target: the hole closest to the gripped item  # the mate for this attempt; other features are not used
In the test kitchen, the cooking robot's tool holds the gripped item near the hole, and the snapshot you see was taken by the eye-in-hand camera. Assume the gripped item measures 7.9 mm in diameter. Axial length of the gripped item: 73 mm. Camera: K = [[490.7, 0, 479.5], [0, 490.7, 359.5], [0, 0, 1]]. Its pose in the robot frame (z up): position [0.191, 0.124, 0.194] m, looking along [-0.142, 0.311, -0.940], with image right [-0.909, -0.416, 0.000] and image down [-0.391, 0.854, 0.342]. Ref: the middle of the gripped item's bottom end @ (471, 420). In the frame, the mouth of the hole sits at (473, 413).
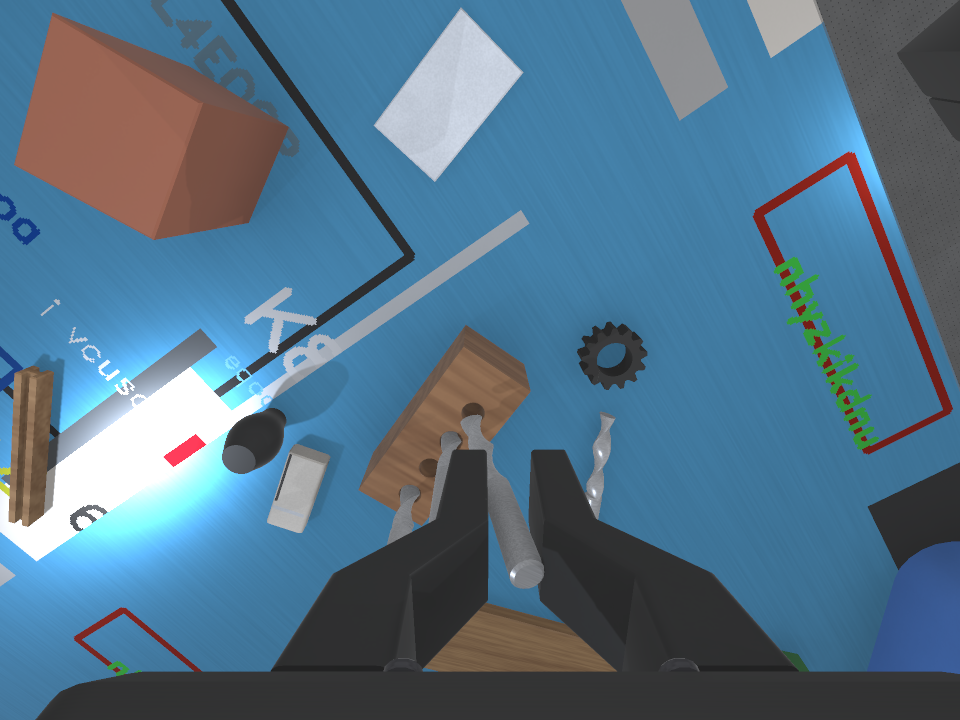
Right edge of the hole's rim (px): (484, 413)
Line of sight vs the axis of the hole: 26 degrees
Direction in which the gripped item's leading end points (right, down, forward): [-0.18, -0.34, 0.92]
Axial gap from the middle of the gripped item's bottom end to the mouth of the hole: 11.0 mm
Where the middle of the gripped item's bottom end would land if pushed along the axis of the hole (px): (471, 406)
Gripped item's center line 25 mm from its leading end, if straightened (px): (469, 457)
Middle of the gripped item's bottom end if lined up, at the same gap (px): (472, 427)

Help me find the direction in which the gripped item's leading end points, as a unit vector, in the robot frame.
[0.17, 0.07, -0.98]

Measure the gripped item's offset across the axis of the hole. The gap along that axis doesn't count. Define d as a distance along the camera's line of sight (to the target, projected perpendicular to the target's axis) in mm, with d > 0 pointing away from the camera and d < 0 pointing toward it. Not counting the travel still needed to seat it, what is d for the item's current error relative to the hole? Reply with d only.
-2.8

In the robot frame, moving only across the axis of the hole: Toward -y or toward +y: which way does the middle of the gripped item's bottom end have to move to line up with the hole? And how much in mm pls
2.4 mm +y

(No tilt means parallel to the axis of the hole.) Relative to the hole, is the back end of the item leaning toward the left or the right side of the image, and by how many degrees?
Toward the right side, 11 degrees

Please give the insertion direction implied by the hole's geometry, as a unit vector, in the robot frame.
[0.00, 0.00, -1.00]

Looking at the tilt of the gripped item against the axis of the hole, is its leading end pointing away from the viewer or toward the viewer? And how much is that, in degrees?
0 degrees

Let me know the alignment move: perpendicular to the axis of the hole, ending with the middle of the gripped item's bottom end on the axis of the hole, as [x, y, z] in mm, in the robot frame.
[-1.6, 2.4, 0.0]
